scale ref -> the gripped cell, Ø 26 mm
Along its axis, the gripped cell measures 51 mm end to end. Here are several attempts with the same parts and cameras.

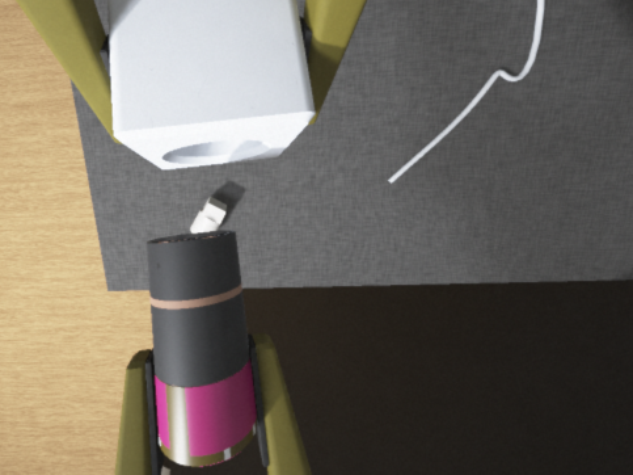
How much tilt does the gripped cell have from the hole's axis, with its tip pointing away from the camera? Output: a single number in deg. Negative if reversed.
0
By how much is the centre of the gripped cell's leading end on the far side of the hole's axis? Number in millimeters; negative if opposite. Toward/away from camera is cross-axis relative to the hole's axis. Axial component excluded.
5.8

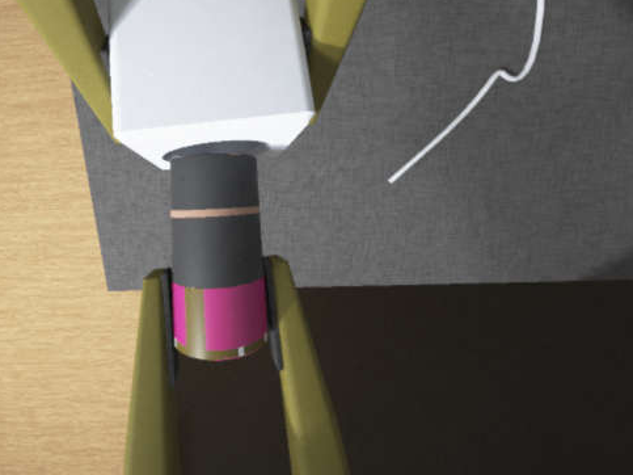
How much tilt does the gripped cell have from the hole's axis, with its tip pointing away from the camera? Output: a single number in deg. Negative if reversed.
-2
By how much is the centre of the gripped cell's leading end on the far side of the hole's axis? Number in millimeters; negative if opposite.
3.6

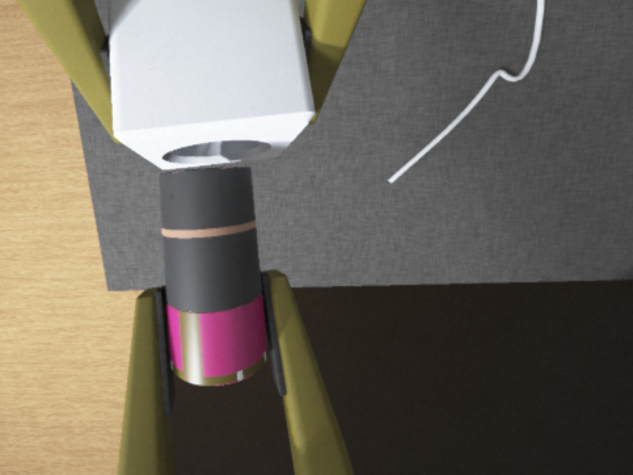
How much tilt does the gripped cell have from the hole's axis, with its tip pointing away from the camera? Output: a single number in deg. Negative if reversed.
-5
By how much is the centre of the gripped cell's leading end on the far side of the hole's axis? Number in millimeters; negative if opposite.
-1.3

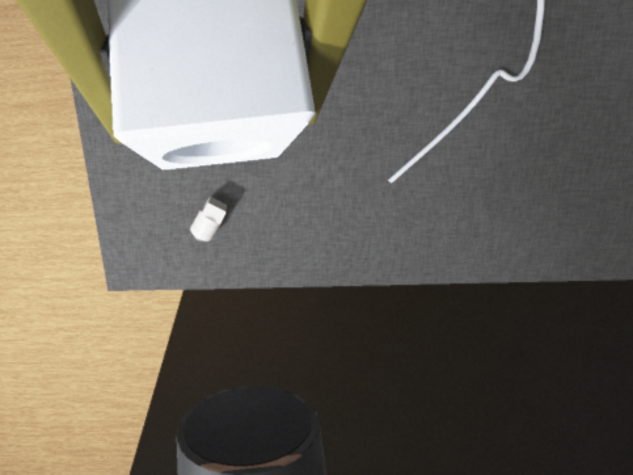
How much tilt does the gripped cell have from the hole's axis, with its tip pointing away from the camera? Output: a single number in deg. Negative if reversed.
4
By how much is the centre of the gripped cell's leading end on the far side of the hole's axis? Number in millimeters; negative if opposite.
-22.8

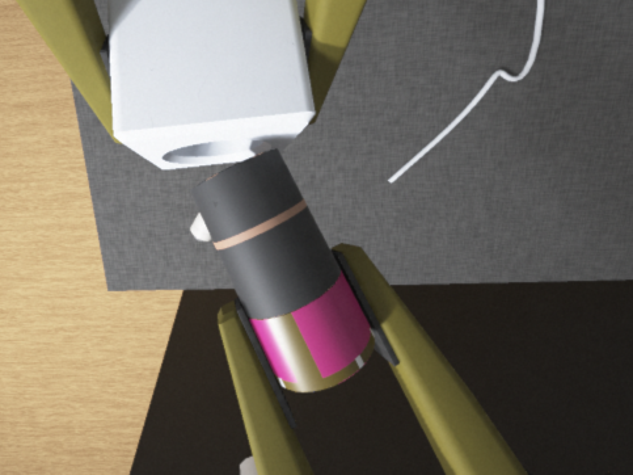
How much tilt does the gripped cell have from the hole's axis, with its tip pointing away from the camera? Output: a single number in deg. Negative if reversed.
-1
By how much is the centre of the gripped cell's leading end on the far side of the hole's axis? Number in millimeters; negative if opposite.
-6.0

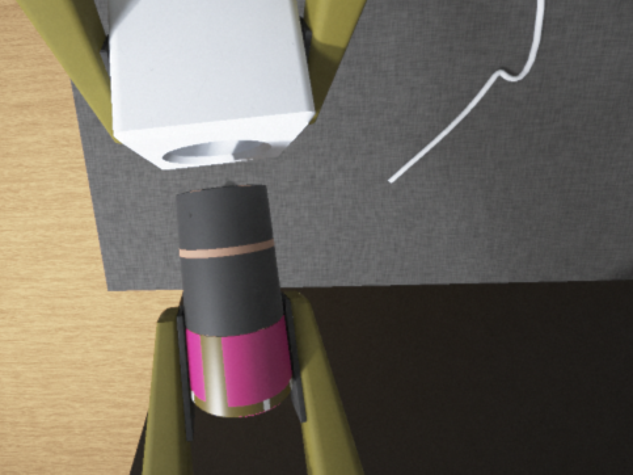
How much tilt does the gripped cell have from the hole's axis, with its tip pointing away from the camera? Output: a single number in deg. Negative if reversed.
0
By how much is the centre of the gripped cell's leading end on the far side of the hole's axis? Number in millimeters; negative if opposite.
0.0

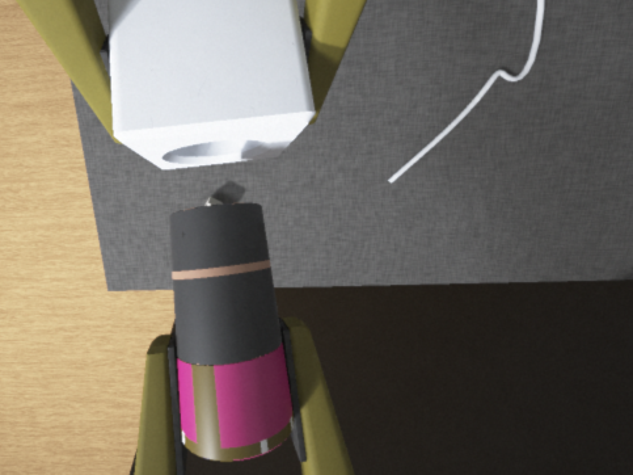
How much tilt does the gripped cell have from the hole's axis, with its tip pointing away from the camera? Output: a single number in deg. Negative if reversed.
7

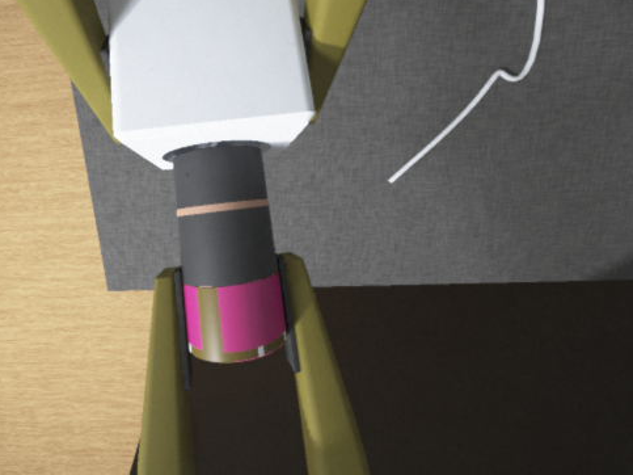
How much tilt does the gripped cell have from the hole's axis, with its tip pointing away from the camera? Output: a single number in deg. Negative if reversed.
0
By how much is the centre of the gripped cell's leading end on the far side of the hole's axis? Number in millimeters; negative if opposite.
0.8
